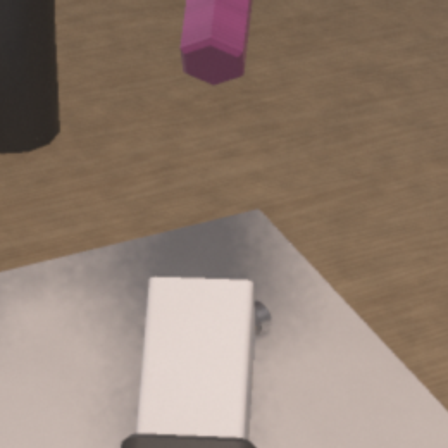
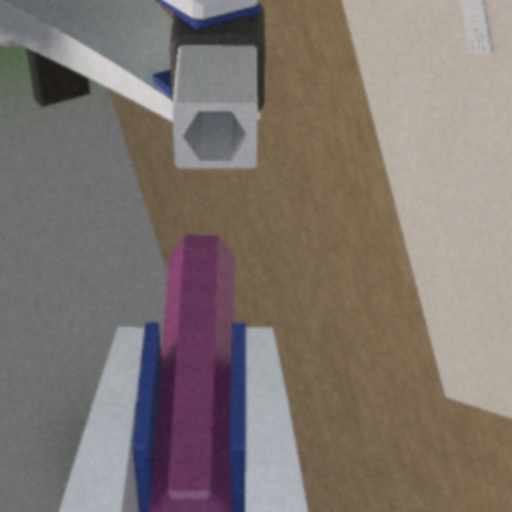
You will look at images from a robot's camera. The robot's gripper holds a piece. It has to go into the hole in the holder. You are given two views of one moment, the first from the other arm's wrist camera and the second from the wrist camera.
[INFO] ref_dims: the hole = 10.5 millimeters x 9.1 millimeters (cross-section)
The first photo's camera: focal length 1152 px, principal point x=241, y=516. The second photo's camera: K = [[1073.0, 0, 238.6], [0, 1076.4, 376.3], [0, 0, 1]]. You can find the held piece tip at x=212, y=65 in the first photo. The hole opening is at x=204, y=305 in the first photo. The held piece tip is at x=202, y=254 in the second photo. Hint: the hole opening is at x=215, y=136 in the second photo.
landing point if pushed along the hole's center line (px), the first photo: x=194, y=300
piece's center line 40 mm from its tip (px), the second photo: x=191, y=486

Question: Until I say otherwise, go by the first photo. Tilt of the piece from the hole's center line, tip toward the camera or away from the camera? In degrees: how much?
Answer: 0°
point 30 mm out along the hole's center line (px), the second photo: x=210, y=250

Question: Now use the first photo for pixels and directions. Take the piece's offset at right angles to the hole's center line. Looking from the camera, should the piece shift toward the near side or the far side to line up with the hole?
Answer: Far side

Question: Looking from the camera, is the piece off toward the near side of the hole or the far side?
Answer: Near side
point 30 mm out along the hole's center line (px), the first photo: x=220, y=87
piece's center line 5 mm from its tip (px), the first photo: x=216, y=32

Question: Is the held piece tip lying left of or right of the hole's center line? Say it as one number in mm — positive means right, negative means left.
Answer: -1.2

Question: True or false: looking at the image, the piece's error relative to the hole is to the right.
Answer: False
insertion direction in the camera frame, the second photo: [0.01, -0.69, 0.72]
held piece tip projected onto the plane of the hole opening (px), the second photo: x=208, y=130
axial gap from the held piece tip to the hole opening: 32.3 mm
